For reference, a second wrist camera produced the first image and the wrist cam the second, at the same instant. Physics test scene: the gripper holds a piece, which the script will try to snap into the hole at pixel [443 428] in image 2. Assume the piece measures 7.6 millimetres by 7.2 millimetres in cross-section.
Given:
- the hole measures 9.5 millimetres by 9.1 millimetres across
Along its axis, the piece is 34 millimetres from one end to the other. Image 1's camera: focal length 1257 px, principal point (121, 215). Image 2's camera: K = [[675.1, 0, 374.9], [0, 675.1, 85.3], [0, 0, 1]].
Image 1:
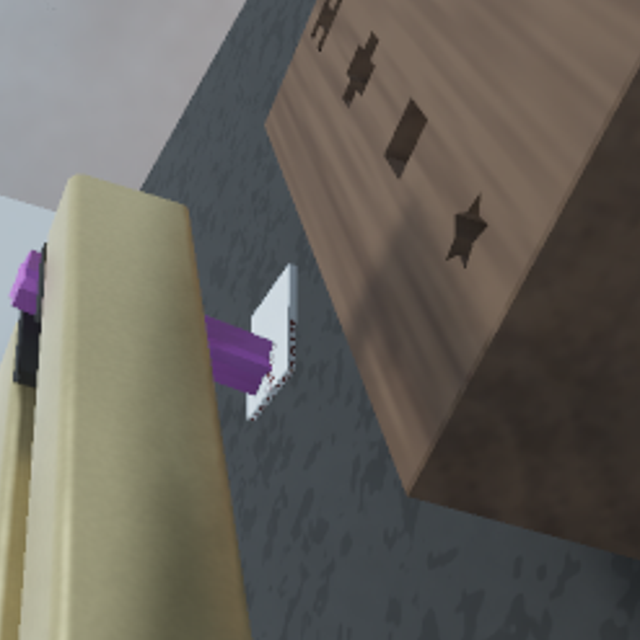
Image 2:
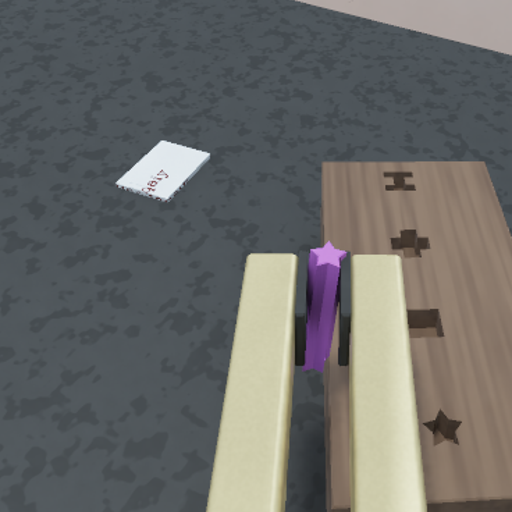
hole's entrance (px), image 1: (466, 232)
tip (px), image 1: (262, 369)
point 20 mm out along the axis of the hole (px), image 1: (305, 181)
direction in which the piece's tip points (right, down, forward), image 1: [0.91, 0.36, 0.20]
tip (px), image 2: (312, 360)
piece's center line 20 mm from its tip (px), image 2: (321, 301)
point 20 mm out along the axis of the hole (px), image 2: (453, 374)
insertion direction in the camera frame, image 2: [-0.06, 0.85, 0.52]
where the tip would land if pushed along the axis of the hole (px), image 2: (312, 391)
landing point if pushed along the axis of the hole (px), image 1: (343, 392)
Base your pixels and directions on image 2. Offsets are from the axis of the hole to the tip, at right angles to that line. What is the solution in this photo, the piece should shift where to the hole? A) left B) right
B
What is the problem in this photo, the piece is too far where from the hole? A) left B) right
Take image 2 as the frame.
A
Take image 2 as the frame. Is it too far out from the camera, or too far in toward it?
Too far out from the camera, 5.3 mm.
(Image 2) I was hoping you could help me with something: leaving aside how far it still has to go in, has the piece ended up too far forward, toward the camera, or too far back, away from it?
back
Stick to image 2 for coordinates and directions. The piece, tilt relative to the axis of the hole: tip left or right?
left
